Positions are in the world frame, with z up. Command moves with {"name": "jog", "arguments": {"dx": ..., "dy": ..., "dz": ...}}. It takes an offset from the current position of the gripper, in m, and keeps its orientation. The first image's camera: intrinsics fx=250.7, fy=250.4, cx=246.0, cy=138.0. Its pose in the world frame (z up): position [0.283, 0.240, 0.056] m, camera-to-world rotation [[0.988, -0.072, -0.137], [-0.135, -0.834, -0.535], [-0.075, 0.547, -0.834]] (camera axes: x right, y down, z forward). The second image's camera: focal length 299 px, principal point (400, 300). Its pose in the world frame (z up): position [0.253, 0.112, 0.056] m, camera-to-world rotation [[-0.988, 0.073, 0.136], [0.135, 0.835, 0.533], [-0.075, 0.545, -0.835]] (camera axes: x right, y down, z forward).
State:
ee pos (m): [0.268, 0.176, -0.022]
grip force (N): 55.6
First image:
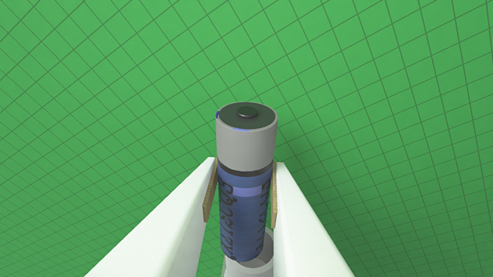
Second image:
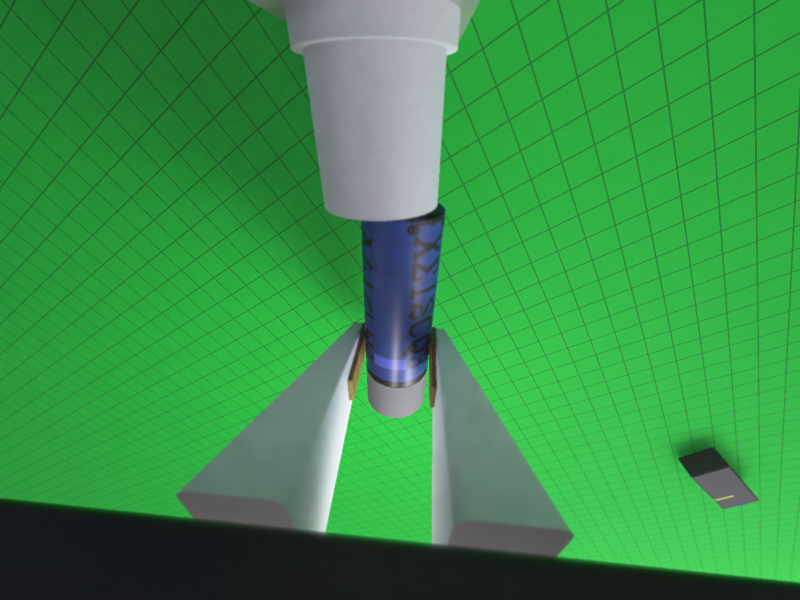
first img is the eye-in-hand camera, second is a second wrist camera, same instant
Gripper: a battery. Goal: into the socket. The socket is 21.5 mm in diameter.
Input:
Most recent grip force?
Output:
55.6 N
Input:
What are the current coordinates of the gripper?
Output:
[0.268, 0.176, -0.022]
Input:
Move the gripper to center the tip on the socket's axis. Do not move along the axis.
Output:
{"name": "jog", "arguments": {"dx": 0.005, "dy": -0.001, "dz": 0.001}}
